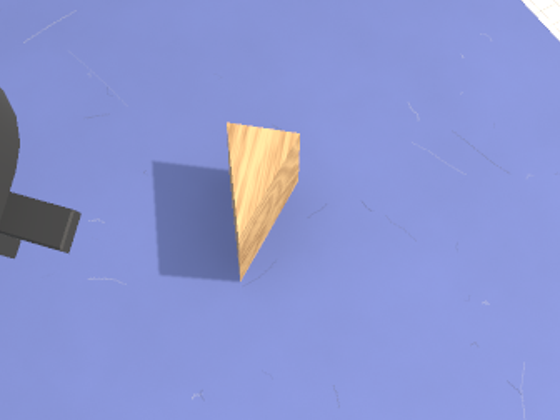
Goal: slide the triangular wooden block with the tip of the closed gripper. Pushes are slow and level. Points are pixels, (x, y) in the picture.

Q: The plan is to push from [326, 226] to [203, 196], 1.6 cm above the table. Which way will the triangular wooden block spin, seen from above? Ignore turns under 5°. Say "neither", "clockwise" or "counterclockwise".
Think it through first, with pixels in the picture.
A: In the picture, it goes mostly left.
The center of mass is at [255, 187]. Projected to the push's height, it's at [255, 192].
The push's line passes below the center of mass.
Pushing left, below the center of mass, turns it clockwise.
Answer: clockwise
